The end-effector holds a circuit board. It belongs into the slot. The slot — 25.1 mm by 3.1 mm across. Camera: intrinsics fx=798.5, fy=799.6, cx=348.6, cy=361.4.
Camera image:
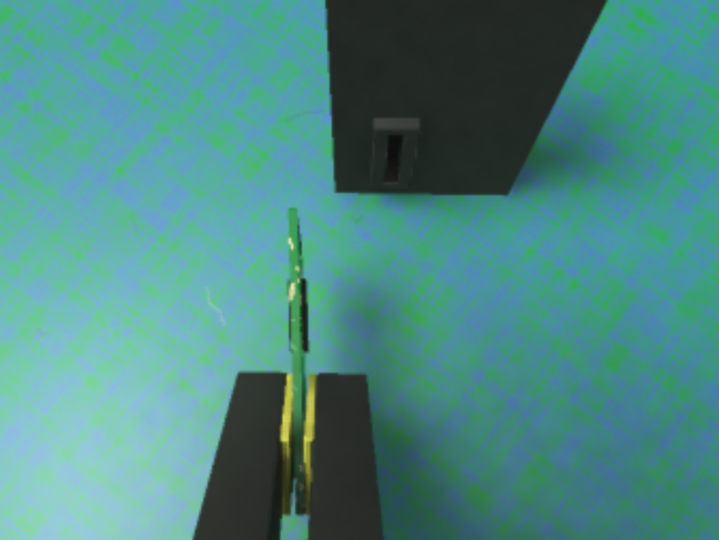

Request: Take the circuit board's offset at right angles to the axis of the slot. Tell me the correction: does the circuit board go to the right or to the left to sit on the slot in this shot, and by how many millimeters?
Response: To the right, 20.4 millimeters

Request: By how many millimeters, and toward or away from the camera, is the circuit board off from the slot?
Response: 17.4 mm toward the camera.

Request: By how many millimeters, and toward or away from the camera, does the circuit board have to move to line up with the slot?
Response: 17.4 mm away from the camera.

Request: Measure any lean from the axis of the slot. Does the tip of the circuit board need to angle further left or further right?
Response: Further right

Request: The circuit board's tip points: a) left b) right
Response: a
